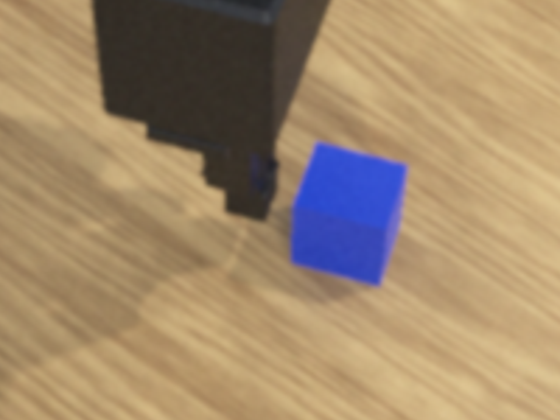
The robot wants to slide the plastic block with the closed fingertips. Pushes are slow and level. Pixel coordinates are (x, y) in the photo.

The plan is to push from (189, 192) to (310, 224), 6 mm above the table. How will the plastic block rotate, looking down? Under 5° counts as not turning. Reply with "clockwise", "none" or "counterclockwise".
none

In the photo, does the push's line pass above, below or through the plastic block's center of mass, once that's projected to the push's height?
Through it

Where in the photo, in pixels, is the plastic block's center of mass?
(348, 214)
